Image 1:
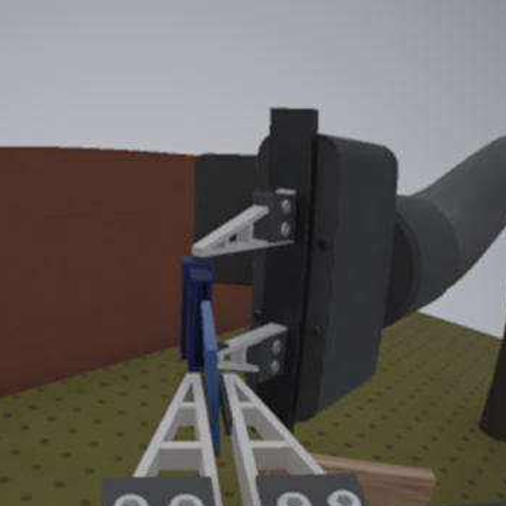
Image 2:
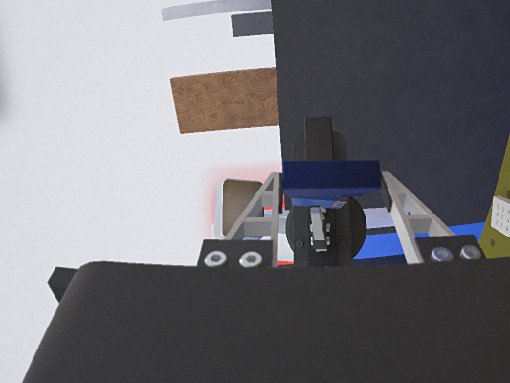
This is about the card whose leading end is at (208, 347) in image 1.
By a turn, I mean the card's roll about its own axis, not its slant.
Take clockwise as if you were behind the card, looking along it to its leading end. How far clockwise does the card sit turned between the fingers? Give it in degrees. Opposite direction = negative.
-5
